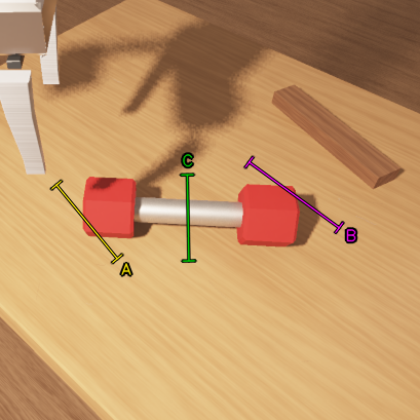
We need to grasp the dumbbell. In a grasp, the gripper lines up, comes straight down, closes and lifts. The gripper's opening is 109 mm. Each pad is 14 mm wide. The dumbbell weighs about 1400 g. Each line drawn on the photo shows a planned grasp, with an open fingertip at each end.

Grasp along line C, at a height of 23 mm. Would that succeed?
Yes.
